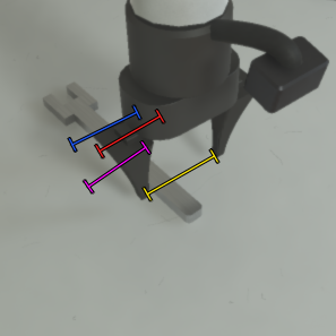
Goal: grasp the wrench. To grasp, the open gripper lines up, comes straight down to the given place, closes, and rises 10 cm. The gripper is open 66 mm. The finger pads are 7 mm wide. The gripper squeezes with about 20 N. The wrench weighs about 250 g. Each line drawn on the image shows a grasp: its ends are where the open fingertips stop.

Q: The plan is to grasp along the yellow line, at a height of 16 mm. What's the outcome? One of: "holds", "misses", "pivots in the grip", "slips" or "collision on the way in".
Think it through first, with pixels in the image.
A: Open fingertips: (147, 194) and (214, 156)
Way in: clear.
Between the pads: nothing. They close 7 mm short of it.
Answer: misses
